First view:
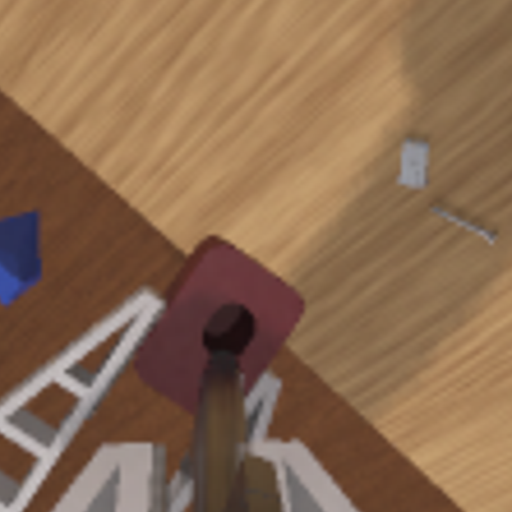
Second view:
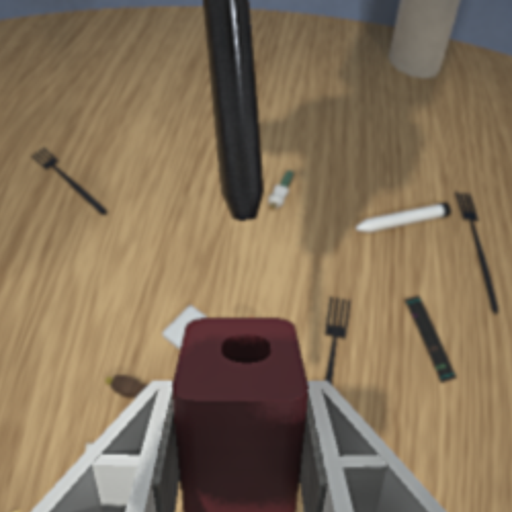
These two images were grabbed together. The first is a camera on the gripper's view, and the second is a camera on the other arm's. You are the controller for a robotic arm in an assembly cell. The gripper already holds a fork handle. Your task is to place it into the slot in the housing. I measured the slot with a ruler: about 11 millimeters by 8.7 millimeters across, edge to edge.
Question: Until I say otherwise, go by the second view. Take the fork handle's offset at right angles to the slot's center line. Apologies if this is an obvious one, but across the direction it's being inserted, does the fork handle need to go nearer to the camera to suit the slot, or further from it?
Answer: further

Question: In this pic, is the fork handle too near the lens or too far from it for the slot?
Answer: Too near

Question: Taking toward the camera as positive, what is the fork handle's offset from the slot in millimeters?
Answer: 5 mm

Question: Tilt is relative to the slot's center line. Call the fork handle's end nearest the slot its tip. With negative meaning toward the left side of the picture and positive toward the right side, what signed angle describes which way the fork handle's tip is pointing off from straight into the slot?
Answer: +4°
